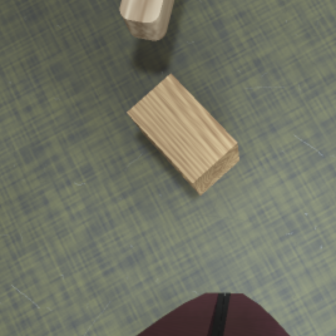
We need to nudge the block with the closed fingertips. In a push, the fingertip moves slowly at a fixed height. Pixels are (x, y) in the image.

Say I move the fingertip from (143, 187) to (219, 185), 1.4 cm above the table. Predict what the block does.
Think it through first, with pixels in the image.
In the image, it goes mostly right.
The center of mass is at (186, 137).
The push's line passes below the center of mass.
Pushing right, below the center of mass, turns it counterclockwise.
Answer: It slides, and turns counterclockwise by about 25° (seen from above).
